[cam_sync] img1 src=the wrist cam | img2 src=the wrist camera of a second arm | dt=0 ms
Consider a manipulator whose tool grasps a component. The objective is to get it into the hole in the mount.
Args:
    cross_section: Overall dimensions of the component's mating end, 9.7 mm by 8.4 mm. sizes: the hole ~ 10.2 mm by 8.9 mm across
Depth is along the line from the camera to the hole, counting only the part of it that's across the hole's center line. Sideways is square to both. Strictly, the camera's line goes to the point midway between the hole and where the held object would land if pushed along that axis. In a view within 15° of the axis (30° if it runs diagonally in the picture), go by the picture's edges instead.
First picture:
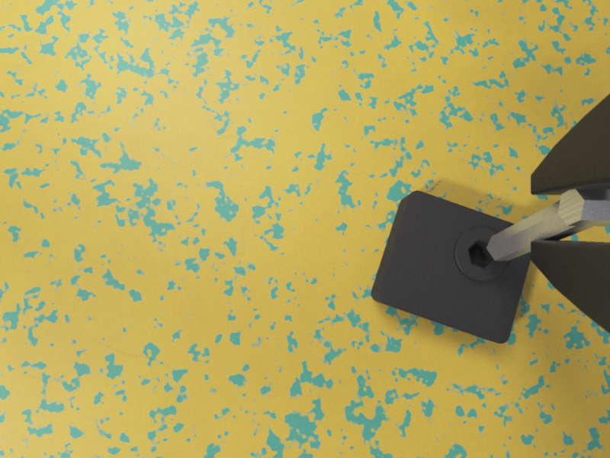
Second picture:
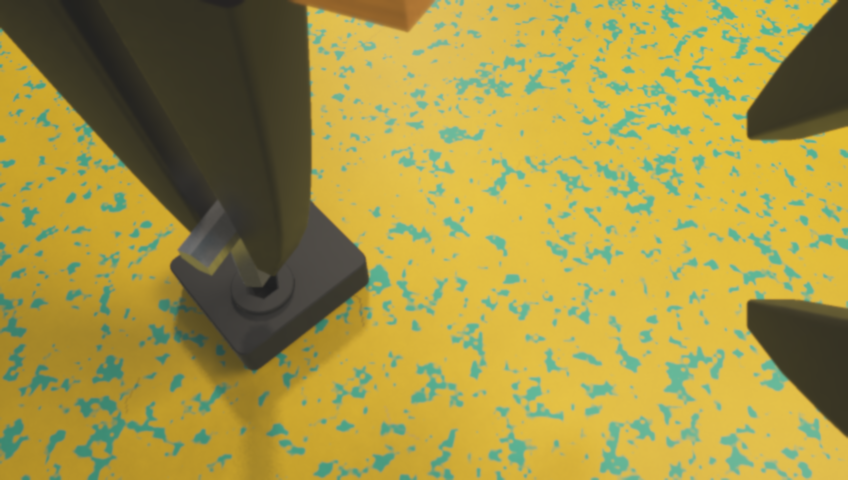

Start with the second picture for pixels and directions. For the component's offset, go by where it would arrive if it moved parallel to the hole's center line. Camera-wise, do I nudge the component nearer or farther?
farther
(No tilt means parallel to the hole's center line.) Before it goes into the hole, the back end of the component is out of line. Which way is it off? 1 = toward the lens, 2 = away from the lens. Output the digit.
1
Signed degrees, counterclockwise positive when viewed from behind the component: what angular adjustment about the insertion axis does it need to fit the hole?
-19
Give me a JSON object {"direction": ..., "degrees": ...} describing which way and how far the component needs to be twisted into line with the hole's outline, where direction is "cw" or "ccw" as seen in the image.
{"direction": "cw", "degrees": 19}
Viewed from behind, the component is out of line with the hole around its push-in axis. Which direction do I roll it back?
Clockwise
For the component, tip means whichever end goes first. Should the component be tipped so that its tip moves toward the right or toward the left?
Its tip should move toward the right.
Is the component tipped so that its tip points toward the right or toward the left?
Its tip points toward the left.
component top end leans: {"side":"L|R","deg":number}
{"side":"R","deg":2}
